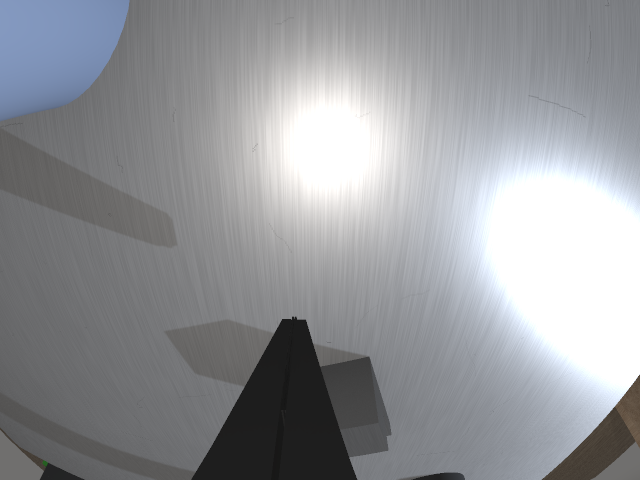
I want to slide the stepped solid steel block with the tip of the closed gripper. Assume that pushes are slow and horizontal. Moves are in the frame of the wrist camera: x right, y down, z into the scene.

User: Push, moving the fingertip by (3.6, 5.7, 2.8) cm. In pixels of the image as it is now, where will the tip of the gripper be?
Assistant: (373, 421)

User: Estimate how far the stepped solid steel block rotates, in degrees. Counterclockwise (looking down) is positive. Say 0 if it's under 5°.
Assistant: -22
